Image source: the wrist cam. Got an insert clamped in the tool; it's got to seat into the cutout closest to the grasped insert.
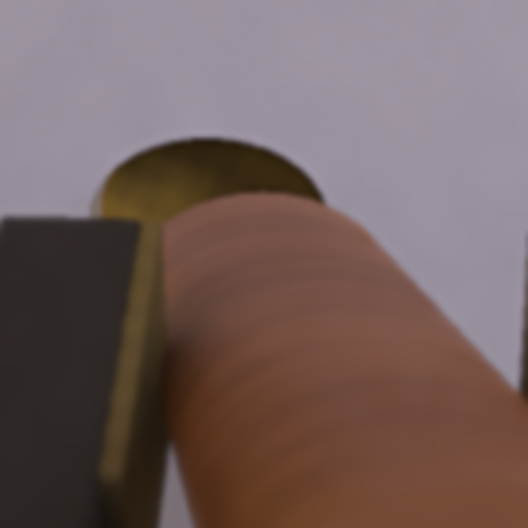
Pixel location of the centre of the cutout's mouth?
[209, 222]
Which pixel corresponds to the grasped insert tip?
[261, 282]
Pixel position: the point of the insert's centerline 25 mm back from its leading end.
[313, 372]
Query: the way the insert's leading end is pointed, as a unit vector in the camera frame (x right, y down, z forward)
[-0.16, -0.15, 0.98]
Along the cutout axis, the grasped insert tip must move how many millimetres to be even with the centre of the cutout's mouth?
Hard to tell from nearly end-on: about 14 to 31 mm. A side view would settle it.
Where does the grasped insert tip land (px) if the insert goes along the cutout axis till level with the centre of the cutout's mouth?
[279, 230]
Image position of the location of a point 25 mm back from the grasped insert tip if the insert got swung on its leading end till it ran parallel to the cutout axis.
[228, 378]
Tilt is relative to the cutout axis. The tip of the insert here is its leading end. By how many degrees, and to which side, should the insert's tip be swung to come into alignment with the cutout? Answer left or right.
9 degrees, right
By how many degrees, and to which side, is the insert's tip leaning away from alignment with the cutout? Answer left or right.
9 degrees, left
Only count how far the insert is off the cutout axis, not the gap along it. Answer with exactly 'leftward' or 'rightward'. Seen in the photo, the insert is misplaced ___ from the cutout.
rightward
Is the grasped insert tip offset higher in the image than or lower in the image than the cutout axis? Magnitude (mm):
Lower, 0.6 mm
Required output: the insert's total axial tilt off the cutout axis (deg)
9°
